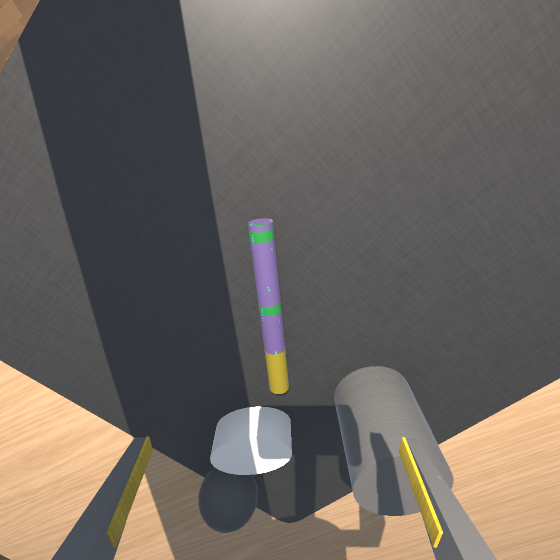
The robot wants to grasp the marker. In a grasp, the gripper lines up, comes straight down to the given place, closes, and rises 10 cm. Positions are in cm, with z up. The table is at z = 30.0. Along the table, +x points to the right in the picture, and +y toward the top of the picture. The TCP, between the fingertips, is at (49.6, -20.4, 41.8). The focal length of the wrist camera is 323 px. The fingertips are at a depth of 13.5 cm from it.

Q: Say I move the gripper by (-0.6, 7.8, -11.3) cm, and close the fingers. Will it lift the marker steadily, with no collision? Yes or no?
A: No
